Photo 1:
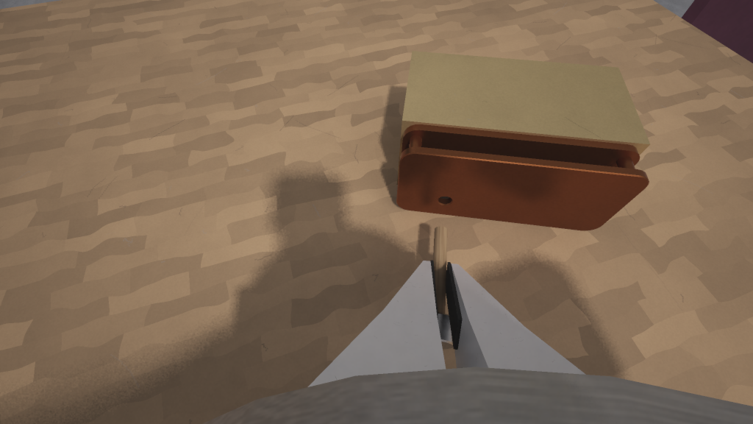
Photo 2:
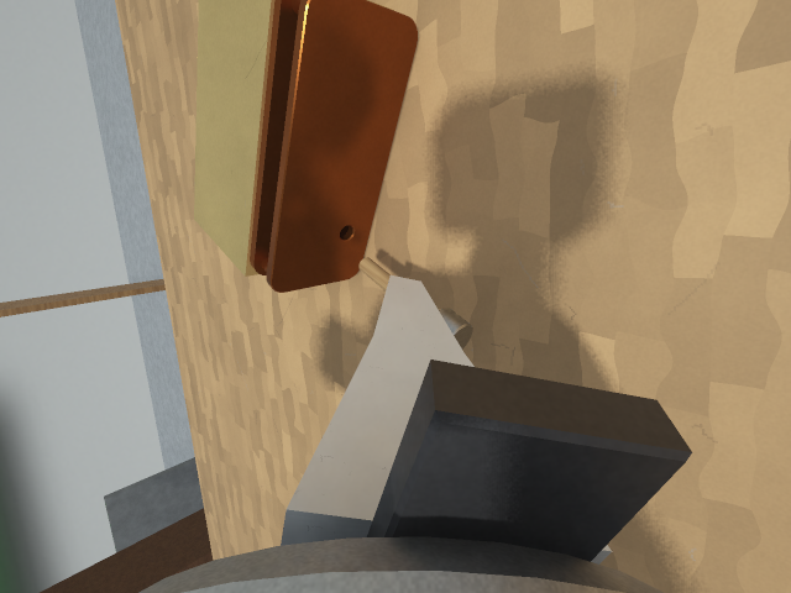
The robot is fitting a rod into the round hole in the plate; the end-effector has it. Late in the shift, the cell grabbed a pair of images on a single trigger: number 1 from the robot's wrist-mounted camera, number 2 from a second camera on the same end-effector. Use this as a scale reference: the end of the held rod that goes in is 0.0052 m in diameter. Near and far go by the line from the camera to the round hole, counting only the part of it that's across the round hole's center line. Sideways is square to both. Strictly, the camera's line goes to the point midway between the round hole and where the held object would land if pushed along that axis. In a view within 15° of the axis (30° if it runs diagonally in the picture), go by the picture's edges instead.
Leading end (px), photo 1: (440, 229)
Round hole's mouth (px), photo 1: (444, 201)
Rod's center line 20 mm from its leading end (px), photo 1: (439, 275)
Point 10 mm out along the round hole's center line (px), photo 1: (444, 219)
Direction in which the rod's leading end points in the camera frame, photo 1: [0.14, -0.83, 0.54]
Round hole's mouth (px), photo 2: (347, 233)
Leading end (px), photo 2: (364, 263)
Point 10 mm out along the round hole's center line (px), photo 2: (363, 246)
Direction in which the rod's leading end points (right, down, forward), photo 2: [-0.64, -0.53, 0.55]
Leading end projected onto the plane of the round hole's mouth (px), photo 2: (334, 239)
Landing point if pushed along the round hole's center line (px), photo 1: (442, 193)

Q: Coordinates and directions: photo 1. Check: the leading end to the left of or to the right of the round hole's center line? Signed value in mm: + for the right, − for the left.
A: -1.2

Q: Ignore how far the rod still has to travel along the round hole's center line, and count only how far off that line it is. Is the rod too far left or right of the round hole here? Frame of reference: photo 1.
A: left

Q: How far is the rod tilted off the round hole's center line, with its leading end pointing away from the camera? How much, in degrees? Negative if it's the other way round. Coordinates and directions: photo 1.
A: 1

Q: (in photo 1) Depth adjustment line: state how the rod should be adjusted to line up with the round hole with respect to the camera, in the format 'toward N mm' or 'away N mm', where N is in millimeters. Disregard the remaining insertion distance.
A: away 5.5 mm

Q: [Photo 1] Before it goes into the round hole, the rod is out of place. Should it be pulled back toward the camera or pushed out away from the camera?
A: Pushed out
